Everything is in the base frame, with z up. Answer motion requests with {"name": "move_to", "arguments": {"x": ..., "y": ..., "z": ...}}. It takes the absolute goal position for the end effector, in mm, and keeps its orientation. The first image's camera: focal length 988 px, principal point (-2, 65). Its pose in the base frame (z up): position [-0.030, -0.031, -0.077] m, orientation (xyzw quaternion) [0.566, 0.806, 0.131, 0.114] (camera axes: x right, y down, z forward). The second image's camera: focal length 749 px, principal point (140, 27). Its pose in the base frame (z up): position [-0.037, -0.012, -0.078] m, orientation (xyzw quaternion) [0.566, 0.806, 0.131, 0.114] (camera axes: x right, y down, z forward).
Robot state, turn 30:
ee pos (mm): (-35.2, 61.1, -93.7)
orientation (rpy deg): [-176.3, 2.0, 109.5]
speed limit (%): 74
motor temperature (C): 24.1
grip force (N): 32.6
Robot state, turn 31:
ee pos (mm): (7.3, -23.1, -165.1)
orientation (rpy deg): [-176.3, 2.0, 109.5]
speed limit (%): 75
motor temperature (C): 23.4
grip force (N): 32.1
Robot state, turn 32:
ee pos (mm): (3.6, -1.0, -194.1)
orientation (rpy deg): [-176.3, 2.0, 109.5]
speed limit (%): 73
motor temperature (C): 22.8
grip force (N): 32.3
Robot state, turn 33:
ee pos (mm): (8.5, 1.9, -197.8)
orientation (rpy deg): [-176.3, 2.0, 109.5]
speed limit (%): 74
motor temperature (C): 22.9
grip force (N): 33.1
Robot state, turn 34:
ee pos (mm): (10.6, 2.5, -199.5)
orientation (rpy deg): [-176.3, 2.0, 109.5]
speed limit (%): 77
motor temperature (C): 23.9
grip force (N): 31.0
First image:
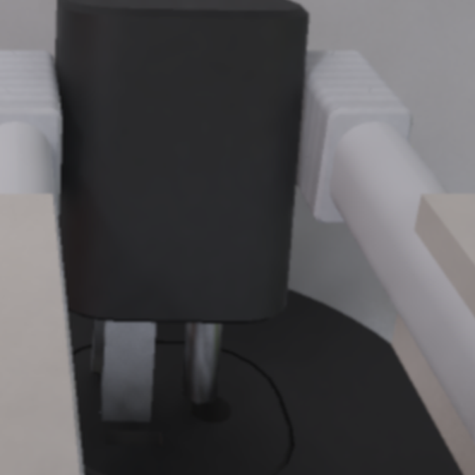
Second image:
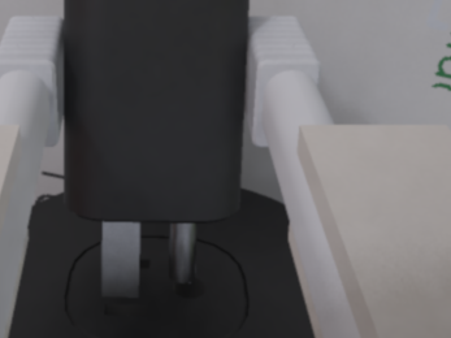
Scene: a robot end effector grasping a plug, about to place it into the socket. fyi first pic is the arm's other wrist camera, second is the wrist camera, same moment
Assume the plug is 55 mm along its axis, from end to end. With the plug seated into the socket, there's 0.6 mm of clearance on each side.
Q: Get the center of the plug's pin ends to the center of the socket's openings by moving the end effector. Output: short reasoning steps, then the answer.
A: Now at (10.6, 2.5, -199.5)
Move by (0.7, 1.7, 0.7)
x: 10.6 + 0.7 = 11.3
y: 2.5 + 1.7 = 4.2
z: -199.5 + 0.7 = -198.8
=> {"name": "move_to", "arguments": {"x": 11.3, "y": 4.2, "z": -198.8}}
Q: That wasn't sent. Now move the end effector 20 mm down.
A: {"name": "move_to", "arguments": {"x": 10.6, "y": 2.5, "z": -219.5}}
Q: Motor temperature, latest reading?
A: 23.9 C
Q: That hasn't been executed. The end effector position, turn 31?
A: (7.3, -23.1, -165.1)
